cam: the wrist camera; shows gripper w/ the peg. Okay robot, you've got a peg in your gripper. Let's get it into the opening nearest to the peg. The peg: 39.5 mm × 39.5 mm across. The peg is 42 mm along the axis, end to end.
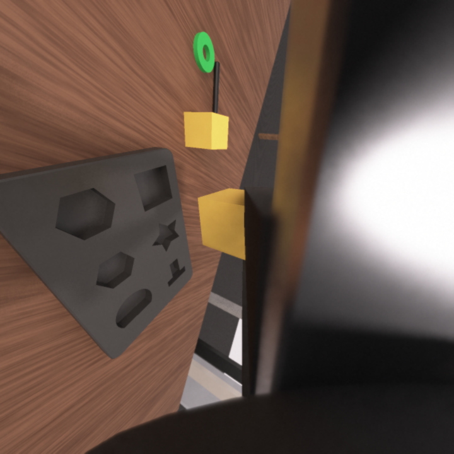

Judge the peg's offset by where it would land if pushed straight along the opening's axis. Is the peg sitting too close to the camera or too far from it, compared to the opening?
Too close
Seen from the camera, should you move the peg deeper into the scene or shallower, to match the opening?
Deeper
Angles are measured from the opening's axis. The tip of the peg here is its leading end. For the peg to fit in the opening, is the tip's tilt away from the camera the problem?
Yes
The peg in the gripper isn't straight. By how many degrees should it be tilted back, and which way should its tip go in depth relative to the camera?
9°, tip toward the camera
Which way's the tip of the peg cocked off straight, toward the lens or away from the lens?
Away
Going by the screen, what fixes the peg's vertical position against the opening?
Bring it higher
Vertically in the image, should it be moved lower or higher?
Higher
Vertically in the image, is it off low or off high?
Low
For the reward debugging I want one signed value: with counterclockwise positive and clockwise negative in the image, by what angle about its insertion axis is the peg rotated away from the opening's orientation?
-8°
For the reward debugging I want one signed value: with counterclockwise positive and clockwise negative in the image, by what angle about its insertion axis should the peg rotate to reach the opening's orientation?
8°
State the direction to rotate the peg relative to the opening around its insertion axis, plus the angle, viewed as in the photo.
counterclockwise, 8°
